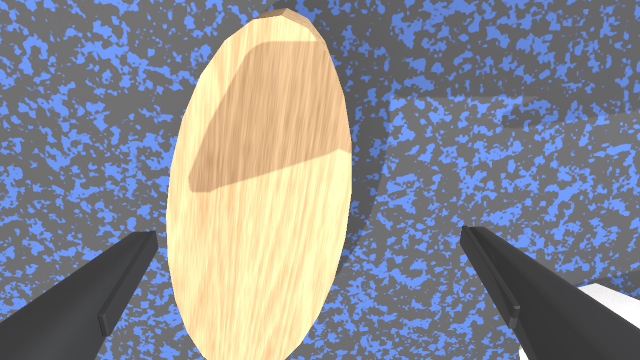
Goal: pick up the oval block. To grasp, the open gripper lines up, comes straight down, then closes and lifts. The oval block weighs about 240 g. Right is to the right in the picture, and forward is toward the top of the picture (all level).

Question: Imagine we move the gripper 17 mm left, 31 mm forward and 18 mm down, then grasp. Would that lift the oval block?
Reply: No.

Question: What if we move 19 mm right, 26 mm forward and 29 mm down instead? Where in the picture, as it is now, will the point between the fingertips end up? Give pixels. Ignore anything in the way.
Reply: [360, 132]

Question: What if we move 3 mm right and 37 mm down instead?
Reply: [317, 189]

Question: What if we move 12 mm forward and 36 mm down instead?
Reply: [309, 162]

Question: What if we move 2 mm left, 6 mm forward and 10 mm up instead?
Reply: [305, 235]

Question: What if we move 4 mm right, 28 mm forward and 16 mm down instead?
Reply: [320, 139]

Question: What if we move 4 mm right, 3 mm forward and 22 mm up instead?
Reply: [326, 267]

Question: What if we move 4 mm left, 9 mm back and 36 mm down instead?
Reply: [300, 211]
